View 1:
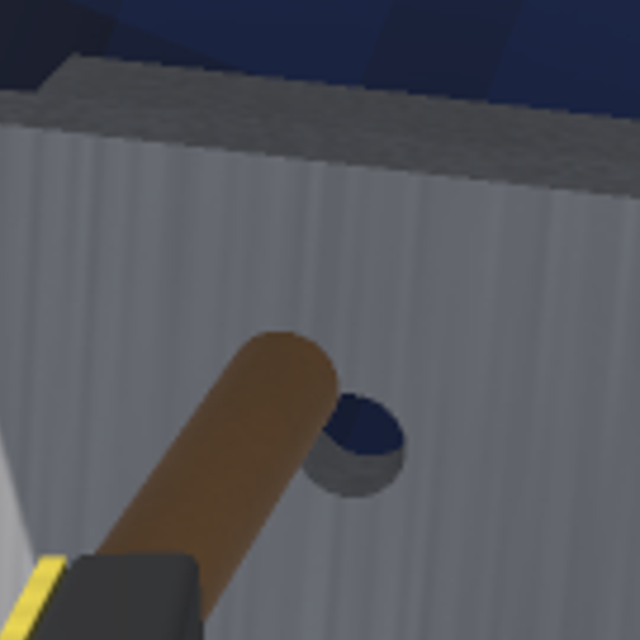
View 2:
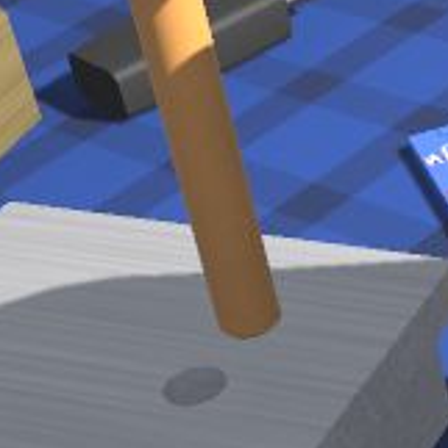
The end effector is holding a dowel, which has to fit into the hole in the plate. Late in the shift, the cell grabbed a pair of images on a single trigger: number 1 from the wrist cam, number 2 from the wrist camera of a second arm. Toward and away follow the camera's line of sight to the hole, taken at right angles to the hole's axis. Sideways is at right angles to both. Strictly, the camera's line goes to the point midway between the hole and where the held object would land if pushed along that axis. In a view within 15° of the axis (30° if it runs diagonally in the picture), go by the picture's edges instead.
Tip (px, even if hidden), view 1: [287, 378]
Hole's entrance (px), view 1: [350, 446]
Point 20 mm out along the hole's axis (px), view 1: [274, 615]
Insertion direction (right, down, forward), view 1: [0.04, -0.25, 0.97]
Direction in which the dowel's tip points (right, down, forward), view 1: [0.11, -0.27, 0.96]
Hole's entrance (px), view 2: [194, 385]
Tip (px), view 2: [251, 324]
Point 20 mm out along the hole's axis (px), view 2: [141, 214]
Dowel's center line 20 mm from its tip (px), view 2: [201, 137]
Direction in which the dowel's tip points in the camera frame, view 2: [0.11, 0.84, 0.54]
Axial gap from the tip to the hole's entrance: 6.5 mm
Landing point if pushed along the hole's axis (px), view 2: [266, 378]
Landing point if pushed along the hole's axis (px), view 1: [311, 331]
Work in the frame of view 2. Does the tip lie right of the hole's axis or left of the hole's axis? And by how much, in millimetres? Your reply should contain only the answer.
Right, 6.6 mm
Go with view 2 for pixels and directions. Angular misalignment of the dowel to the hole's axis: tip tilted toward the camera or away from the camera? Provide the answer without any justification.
Toward
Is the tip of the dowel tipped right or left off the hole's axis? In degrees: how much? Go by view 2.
Left, 1°
